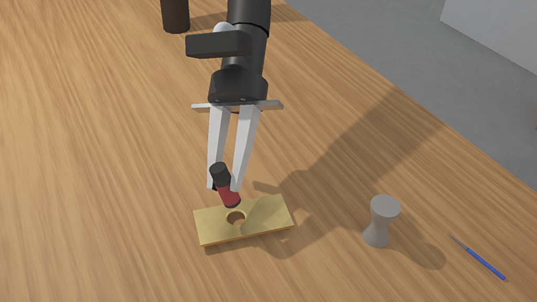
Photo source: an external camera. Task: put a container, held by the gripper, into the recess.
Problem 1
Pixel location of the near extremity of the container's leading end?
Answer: (233, 208)
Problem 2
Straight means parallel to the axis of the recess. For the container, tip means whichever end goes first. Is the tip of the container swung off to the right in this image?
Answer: Yes.
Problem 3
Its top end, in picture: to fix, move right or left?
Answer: right
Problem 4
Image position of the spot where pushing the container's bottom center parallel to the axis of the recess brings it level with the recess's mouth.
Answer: (233, 217)
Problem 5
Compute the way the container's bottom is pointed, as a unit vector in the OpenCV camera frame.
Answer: [0.27, 0.77, 0.58]
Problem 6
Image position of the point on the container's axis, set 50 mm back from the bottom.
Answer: (219, 172)
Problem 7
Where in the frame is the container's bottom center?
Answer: (233, 203)
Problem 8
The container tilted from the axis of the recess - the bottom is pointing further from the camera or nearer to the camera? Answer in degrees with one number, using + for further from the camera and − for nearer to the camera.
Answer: -6.5
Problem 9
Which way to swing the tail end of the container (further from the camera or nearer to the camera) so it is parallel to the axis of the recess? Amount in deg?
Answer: Nearer, 6.5°
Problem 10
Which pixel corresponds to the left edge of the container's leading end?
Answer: (226, 204)
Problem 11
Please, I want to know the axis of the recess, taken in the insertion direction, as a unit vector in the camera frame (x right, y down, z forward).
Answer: [-0.03, 0.73, 0.68]
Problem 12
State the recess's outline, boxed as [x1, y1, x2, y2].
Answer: [226, 209, 245, 224]
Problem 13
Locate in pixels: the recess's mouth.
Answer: (236, 216)
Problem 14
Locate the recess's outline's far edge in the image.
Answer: (235, 209)
